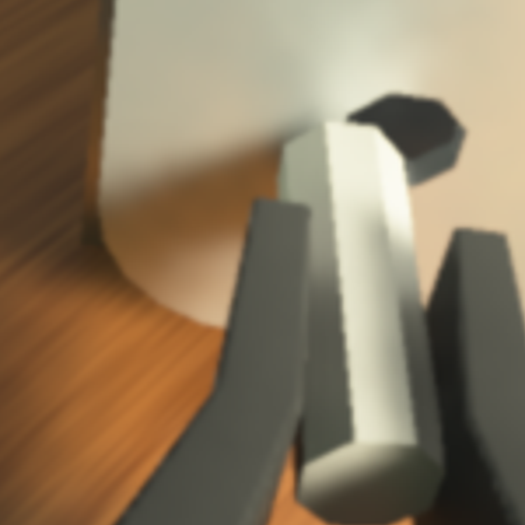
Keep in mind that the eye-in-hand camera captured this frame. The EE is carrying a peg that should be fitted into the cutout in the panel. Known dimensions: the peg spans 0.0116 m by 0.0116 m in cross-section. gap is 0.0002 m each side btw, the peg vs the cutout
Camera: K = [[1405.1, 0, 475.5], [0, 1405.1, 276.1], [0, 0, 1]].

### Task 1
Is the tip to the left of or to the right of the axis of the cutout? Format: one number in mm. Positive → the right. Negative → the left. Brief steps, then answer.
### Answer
Tip at (339, 169), cutout at (402, 141)
Gap along the axis ≈ 0.6 mm
Pushed straight in, it lands at (339, 165)
Its miss has a component of 64.1 px to the left
Scale that way ≈ 10.1 px/mm
Offset = 64.1 / 10.1 = 6.3 mm
Final answer: -6.3

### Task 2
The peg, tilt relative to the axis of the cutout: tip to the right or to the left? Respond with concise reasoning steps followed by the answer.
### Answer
Tip at (339, 169)
30 mm back along its center line: (362, 403)
If it were straight, that would be at (340, 410)
The difference has a component of 22.3 px to the right
At about 11.79 px/mm, that's 22.3 / 11.79 = 1.9 mm
Its back end leans asin(1.9 / 30) = 4° that way, so its tip points to the left
Final answer: left

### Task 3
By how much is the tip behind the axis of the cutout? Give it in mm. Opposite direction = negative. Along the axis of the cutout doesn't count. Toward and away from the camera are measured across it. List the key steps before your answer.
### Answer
Tip at (339, 169), cutout at (402, 141)
Gap along the axis ≈ 0.6 mm
Pushed straight in, it lands at (339, 165)
Its miss has a component of 22.2 px away from the viewer
Scale that way ≈ 7.44 px/mm
Offset = 22.2 / 7.44 = 3.0 mm
Final answer: 3.0

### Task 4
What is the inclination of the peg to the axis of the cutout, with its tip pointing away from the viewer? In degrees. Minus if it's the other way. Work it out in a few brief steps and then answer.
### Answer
If it were straight, the peg would be seen about 43° from end-on
It's seen about 42° from end-on
Its back end leans 43 - 42 = 1° toward the viewer, so its tip points away from the viewer
Final answer: 1
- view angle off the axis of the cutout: 42°
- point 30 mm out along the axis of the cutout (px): (415, 381)
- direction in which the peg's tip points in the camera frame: [-0.13, -0.72, 0.69]
